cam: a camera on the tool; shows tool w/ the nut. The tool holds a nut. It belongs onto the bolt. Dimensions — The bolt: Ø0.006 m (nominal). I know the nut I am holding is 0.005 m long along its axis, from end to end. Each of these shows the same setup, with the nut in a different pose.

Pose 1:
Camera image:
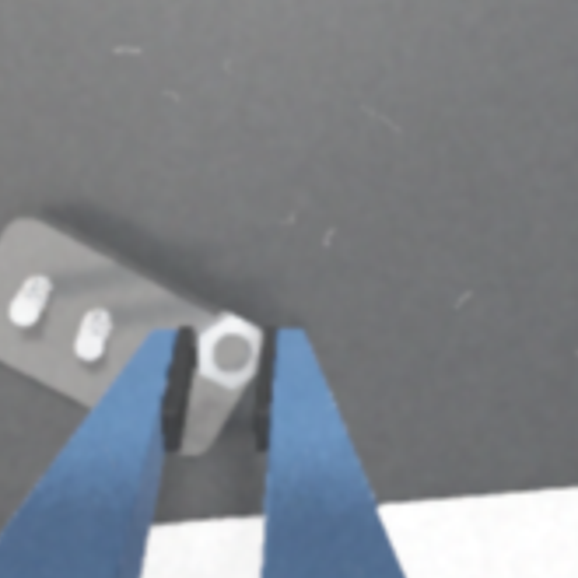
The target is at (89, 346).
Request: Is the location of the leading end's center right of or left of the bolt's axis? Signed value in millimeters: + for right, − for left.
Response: 24.0

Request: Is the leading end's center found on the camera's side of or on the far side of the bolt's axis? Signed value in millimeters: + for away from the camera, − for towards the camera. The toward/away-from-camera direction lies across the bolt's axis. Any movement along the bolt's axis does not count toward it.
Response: -24.9

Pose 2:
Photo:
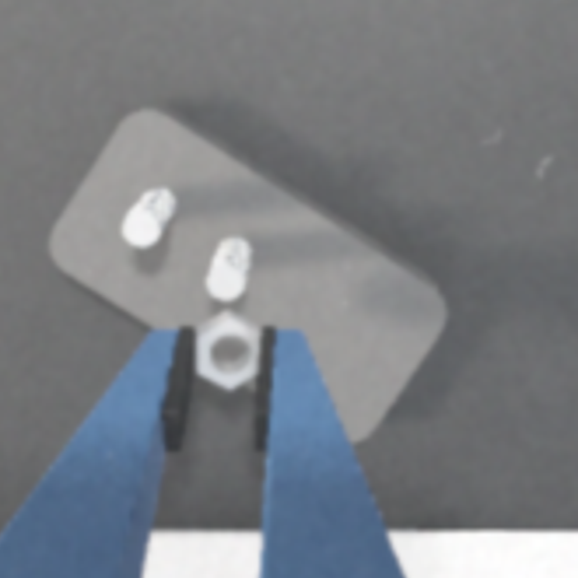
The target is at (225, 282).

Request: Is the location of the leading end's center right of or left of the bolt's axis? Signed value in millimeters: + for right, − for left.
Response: 3.0

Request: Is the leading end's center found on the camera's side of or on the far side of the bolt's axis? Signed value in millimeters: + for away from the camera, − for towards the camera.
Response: 9.1

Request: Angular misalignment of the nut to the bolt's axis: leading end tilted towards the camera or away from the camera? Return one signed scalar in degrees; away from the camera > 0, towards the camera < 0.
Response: 3.1

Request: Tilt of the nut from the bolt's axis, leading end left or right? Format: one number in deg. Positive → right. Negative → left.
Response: -9.3

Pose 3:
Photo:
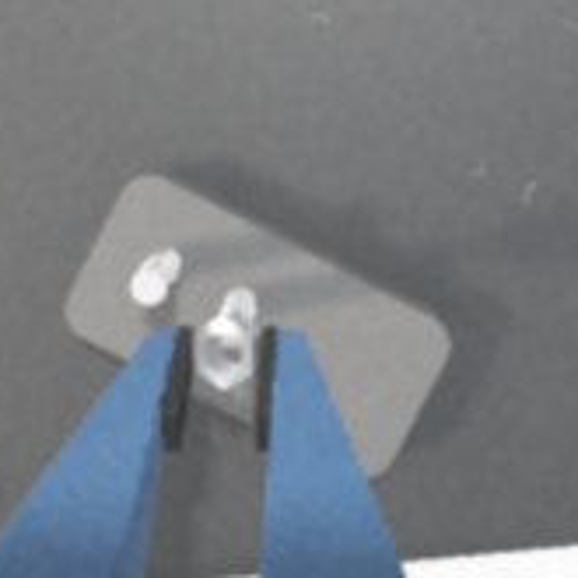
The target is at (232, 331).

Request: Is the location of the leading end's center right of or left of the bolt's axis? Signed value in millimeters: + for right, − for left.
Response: 1.3

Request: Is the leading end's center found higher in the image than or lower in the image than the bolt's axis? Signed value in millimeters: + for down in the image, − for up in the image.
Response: -0.1

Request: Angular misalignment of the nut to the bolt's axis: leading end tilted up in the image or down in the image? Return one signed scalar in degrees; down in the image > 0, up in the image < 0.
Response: -1.3

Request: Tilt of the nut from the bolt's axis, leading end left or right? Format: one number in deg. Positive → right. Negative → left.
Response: 18.8

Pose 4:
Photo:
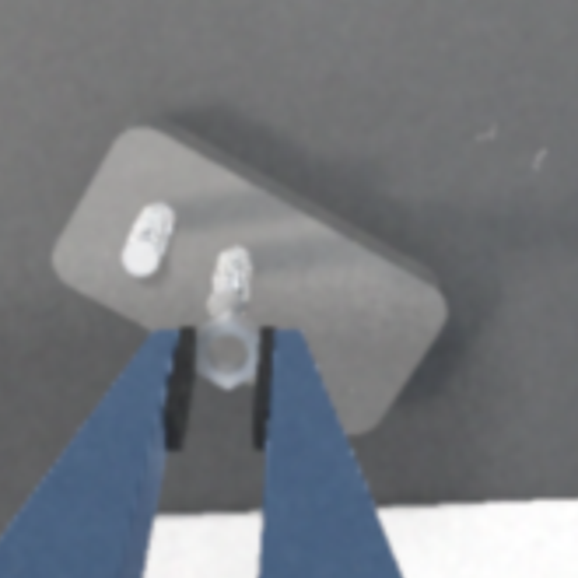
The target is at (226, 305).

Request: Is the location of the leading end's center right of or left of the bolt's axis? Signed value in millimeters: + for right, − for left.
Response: 1.8

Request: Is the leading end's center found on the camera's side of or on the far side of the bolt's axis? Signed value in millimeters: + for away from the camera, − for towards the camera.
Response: 4.4

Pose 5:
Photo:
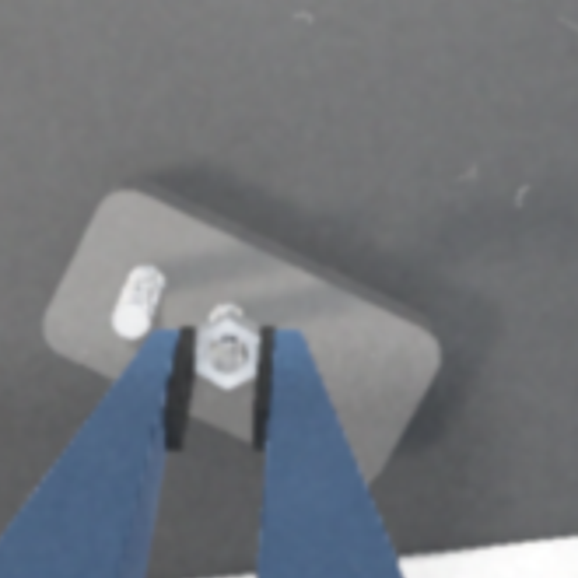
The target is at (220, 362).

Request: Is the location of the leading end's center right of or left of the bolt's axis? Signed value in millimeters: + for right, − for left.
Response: 1.2

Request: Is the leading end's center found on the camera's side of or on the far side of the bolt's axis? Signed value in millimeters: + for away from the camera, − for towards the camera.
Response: -4.3

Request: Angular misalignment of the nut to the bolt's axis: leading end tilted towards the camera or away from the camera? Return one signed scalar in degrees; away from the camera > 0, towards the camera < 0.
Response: 0.7

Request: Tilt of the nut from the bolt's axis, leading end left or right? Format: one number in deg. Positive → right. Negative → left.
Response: 1.9

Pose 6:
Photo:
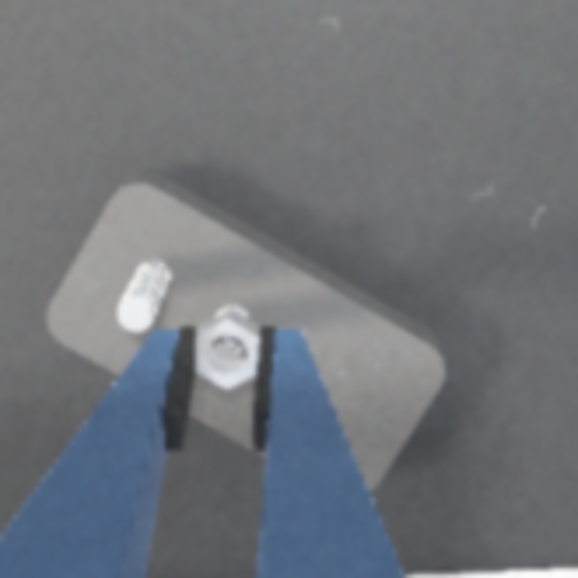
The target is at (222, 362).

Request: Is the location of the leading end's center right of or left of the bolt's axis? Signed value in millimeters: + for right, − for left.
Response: 0.7

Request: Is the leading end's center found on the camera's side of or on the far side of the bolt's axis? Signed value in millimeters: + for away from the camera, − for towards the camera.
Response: -3.7

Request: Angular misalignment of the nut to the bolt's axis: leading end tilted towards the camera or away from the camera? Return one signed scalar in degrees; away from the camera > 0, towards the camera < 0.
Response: -0.4

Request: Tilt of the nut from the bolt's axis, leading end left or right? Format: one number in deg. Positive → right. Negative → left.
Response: 1.7

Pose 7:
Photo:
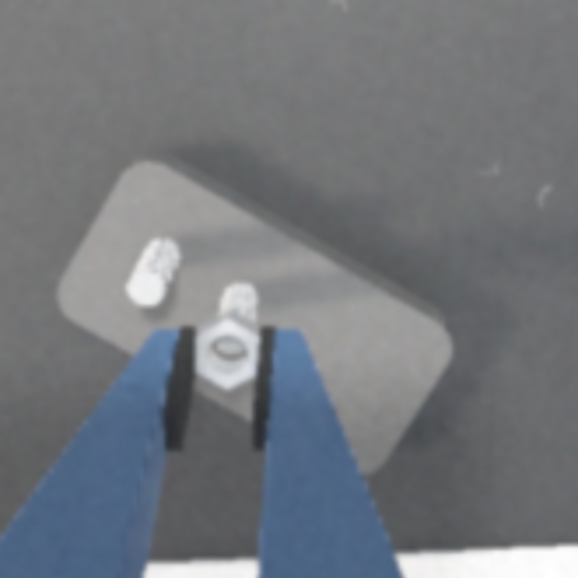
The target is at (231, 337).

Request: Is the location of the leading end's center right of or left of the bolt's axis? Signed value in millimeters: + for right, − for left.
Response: 0.0

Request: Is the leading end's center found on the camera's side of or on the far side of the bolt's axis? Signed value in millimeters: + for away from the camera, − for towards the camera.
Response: 0.0

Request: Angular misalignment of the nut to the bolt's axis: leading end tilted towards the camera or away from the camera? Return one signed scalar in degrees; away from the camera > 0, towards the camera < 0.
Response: 0.0

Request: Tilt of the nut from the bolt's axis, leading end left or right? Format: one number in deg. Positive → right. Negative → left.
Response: 0.0

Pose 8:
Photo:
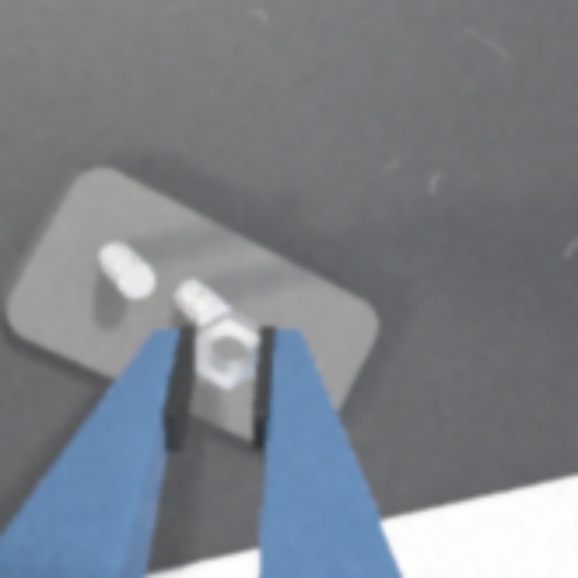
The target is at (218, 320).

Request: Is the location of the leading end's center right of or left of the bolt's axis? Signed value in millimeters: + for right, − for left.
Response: -1.3

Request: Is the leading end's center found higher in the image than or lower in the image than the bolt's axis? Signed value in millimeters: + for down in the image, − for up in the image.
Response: 0.7

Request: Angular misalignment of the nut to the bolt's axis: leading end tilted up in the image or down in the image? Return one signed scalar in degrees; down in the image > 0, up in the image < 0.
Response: -5.5
